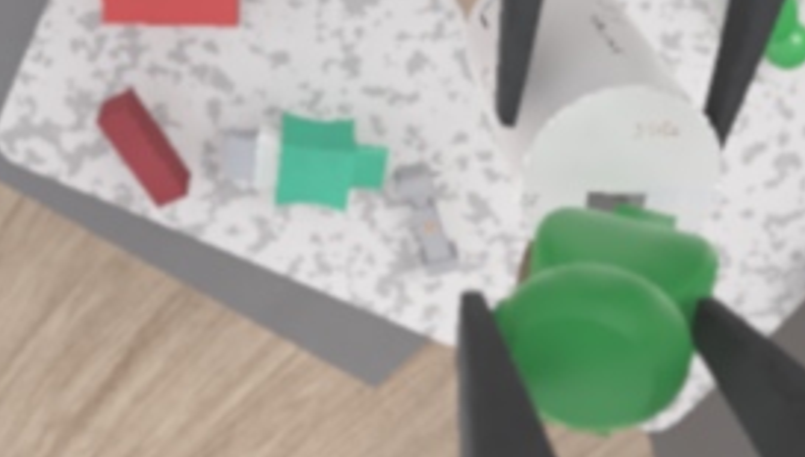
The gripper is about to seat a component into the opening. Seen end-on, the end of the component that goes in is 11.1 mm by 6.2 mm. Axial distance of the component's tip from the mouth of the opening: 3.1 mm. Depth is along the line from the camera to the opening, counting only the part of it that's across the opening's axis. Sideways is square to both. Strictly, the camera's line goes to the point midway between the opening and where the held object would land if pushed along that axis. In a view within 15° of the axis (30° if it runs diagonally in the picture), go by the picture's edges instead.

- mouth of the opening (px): [614, 208]
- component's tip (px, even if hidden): [645, 225]
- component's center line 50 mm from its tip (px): [608, 312]
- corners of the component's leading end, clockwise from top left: [620, 203], [676, 216], [670, 247], [614, 234]
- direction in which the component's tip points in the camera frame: [0.44, -0.34, 0.83]
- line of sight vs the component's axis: 15°
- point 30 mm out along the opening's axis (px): [660, 307]
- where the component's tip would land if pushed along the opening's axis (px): [641, 216]
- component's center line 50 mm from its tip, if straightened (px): [733, 411]
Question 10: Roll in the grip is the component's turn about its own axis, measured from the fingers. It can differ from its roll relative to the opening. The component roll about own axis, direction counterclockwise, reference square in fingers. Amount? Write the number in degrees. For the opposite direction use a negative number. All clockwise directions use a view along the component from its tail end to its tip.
-4
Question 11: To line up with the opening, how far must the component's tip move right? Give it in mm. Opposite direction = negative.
-3.8
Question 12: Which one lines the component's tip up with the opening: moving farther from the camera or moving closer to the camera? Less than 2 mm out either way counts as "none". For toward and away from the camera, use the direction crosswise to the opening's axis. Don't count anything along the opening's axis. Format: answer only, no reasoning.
closer
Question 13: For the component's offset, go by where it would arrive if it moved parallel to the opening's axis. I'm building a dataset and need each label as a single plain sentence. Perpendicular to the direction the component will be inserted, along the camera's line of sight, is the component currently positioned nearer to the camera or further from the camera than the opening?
It is positioned further from the camera.
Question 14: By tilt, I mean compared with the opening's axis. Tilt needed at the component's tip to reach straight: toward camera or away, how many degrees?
Toward, 27°
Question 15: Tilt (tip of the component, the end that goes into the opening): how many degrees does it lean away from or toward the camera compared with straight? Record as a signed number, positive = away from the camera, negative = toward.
27°
